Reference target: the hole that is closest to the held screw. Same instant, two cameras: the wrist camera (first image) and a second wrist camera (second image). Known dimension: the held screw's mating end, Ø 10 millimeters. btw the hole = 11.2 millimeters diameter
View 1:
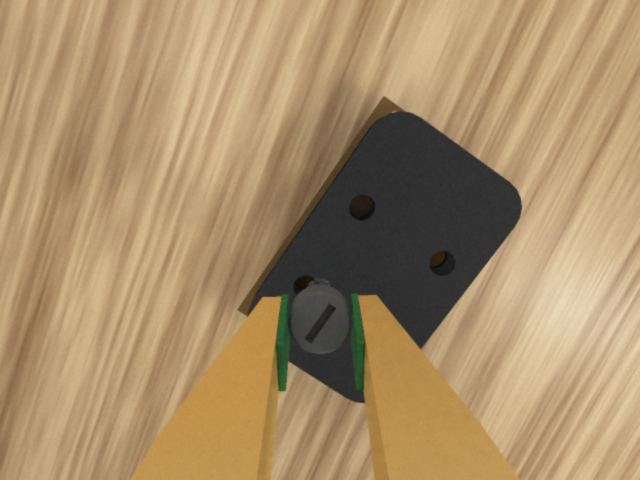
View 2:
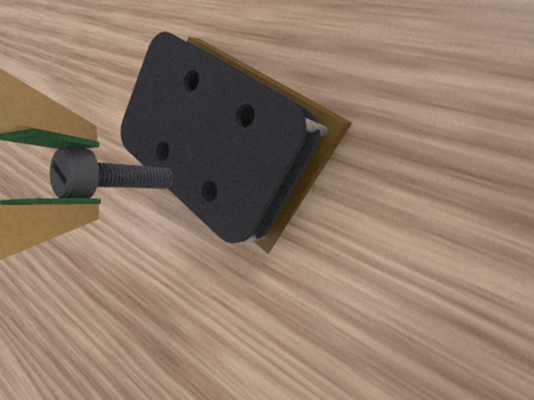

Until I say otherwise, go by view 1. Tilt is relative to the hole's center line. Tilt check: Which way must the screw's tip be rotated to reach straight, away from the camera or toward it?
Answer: The tip must be rotated 4° toward the camera.

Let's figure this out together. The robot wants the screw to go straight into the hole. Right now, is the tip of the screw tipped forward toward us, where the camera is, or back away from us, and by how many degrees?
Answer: Back away from us, 4 degrees.

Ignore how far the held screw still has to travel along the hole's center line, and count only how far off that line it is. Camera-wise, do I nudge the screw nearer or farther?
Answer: farther

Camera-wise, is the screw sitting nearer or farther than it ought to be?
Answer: nearer

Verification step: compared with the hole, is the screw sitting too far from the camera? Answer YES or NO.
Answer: NO

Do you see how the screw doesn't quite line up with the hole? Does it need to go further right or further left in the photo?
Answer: It needs to go further left.

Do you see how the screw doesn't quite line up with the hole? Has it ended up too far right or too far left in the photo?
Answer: It's ended up too far right.

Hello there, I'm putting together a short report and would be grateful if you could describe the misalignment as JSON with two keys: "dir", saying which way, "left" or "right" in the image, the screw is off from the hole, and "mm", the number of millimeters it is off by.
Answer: {"dir": "right", "mm": 5.6}
